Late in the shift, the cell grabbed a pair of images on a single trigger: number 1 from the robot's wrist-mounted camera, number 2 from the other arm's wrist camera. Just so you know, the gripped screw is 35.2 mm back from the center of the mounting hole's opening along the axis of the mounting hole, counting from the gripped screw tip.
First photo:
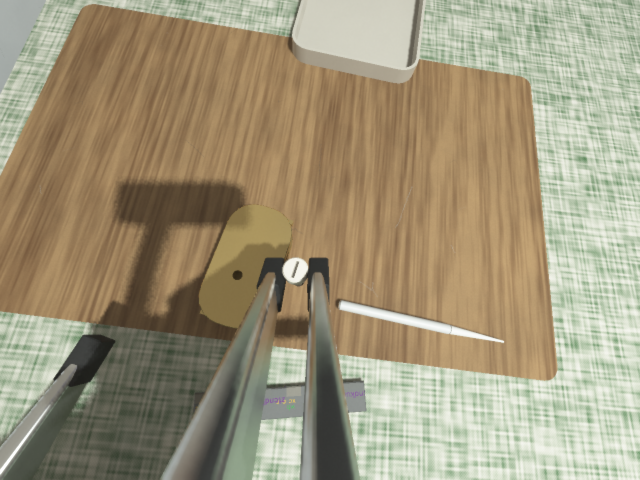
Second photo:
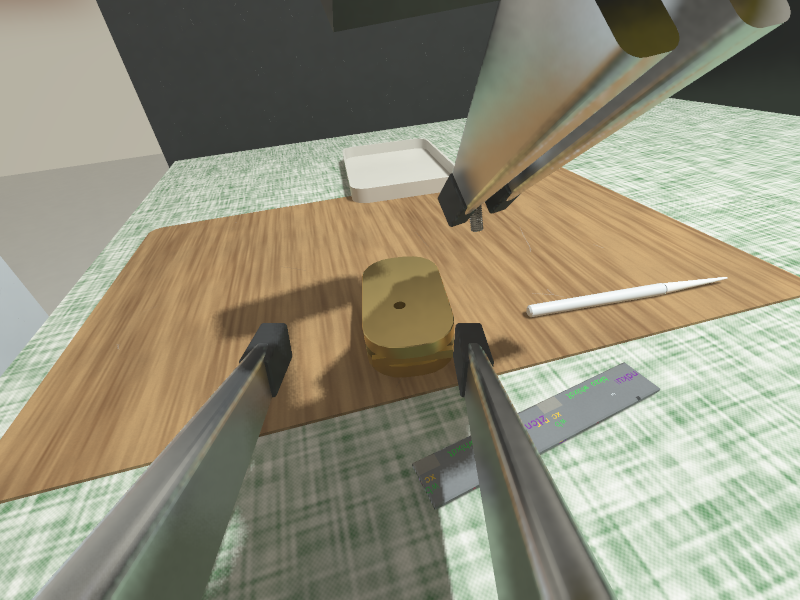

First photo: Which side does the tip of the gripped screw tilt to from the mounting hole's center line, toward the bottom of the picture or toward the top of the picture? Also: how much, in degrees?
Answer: Down, 6°
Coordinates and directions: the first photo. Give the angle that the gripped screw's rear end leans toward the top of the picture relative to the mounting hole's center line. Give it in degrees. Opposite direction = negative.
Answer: 6
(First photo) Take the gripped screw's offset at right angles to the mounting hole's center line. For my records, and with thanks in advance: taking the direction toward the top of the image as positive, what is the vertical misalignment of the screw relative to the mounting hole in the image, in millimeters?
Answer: -7.4 mm
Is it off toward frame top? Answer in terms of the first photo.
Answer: No
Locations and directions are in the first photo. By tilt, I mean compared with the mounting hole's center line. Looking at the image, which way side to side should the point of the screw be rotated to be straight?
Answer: Left
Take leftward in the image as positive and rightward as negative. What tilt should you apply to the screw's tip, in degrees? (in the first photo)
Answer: 4°
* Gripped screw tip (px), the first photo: (298, 281)
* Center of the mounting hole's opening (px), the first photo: (237, 275)
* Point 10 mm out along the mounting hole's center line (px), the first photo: (233, 272)
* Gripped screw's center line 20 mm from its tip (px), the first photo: (295, 271)
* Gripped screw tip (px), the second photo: (477, 229)
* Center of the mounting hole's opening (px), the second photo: (399, 305)
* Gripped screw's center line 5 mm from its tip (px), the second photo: (476, 219)
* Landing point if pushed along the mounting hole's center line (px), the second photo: (474, 291)
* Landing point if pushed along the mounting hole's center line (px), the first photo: (298, 287)
